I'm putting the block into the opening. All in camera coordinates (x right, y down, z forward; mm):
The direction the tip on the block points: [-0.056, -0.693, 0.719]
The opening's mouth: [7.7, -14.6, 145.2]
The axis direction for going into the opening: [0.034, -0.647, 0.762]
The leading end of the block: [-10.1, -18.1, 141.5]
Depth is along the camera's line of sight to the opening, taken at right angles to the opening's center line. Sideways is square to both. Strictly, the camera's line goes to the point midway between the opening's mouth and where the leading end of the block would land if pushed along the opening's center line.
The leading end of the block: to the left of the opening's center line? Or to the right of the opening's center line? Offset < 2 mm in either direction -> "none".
Left
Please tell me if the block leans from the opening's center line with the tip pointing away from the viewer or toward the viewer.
Toward
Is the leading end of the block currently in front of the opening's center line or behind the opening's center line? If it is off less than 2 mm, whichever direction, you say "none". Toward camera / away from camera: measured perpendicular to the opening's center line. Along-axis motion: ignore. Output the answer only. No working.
In front
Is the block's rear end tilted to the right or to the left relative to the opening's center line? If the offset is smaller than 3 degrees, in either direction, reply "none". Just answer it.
Right
